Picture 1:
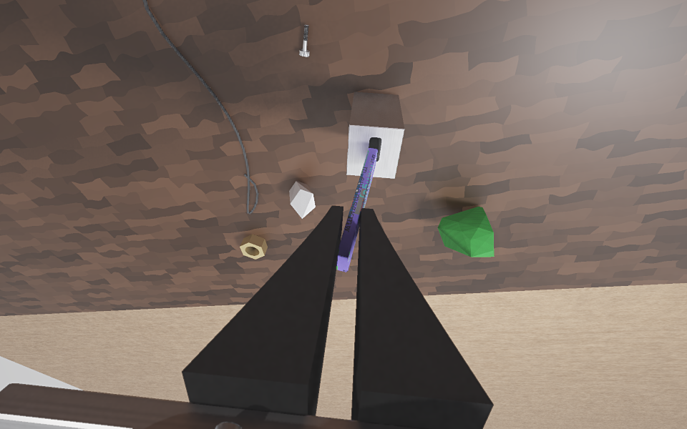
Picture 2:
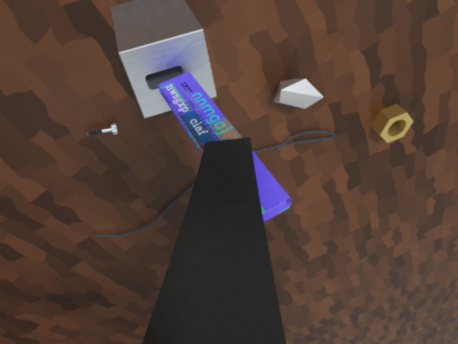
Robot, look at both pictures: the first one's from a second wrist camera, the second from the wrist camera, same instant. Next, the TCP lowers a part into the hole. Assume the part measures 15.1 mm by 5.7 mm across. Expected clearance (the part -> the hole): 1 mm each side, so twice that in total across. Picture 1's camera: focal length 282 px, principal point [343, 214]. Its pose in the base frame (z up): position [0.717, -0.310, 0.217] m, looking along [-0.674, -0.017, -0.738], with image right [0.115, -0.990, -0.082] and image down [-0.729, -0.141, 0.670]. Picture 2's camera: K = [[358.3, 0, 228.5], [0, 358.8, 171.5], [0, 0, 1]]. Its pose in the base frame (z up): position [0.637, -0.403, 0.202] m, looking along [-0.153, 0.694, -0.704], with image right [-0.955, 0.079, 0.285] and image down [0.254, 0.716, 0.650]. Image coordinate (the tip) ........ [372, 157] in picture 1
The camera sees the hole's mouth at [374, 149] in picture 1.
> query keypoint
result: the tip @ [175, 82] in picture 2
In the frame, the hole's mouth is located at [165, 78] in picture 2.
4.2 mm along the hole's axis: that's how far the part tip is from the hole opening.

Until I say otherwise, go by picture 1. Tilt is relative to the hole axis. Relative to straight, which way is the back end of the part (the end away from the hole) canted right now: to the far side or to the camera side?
Far side
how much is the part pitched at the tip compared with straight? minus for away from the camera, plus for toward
+10°
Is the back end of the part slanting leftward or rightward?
It slants leftward.
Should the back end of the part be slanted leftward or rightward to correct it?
It should be slanted rightward.
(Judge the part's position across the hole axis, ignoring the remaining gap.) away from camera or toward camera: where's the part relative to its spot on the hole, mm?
away from camera, 3.1 mm
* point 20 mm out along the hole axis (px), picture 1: [374, 167]
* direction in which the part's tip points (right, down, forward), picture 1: [0.24, -0.78, 0.58]
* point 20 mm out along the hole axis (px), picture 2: [173, 101]
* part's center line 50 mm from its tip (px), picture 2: [231, 159]
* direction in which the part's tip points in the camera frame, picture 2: [-0.48, -0.68, 0.55]
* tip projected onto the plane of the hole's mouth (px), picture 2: [173, 78]
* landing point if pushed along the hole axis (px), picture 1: [372, 154]
